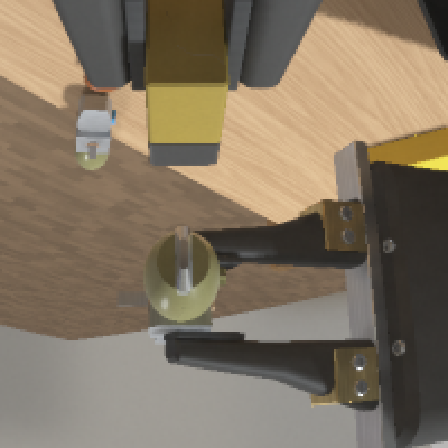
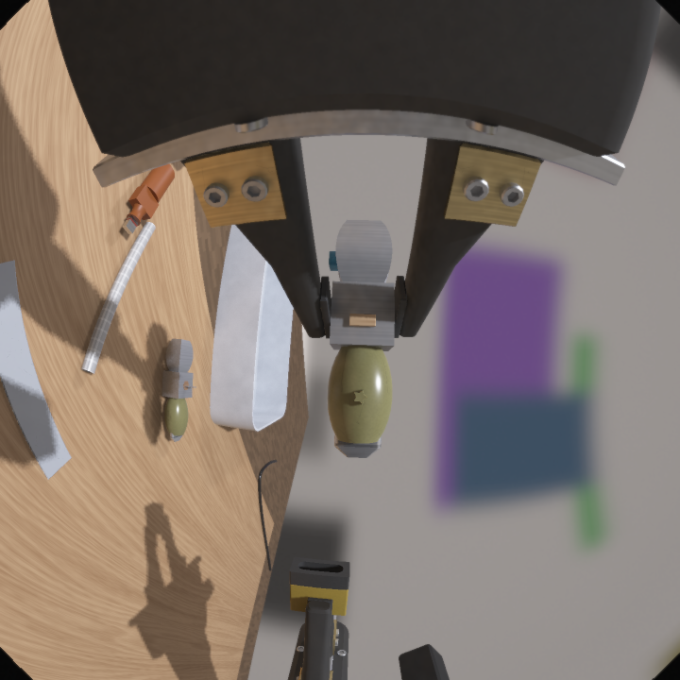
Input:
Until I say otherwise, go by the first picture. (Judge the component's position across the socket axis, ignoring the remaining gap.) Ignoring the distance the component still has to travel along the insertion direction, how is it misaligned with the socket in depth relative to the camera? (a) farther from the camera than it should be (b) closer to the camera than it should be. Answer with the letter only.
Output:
b
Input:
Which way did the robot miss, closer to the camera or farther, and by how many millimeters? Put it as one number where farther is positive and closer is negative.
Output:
-10.5 mm
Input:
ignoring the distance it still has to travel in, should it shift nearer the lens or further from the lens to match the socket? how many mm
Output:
further from the lens, 10.5 mm
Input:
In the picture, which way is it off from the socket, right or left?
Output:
right
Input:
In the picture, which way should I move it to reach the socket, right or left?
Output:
left
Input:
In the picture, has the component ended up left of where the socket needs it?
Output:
No
